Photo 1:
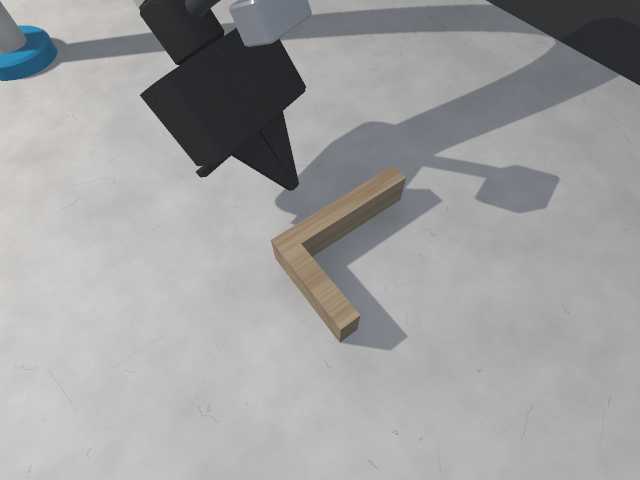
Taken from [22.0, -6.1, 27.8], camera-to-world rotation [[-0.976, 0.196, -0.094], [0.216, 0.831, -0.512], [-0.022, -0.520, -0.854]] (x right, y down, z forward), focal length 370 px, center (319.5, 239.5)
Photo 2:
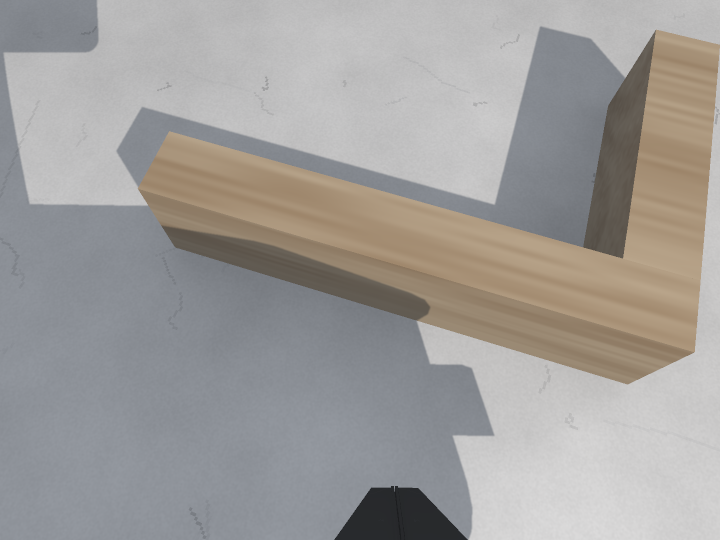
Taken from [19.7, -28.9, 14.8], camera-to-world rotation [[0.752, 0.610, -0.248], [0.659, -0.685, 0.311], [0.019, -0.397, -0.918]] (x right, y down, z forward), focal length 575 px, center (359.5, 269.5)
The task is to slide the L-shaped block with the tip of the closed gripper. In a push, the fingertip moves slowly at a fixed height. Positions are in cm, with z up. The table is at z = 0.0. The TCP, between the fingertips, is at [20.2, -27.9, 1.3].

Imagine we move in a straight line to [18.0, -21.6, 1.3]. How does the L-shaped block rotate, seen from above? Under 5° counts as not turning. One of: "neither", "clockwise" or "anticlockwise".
neither
